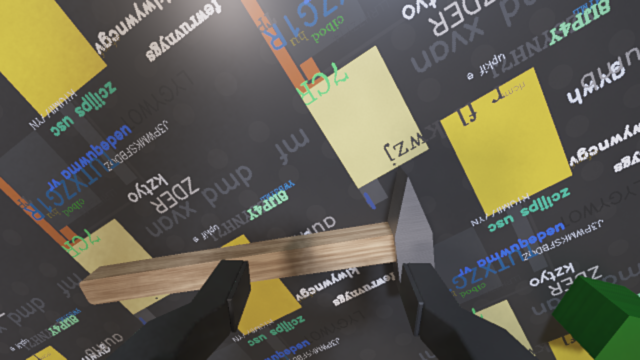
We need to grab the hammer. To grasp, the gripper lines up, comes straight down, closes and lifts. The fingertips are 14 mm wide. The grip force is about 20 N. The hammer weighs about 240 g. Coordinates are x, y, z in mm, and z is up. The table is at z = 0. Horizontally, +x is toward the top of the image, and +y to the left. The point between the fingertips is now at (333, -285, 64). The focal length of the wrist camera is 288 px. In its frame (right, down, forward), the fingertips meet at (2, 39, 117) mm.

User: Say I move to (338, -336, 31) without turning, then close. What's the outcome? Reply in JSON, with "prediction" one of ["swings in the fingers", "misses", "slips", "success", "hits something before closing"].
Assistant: {"prediction": "misses"}
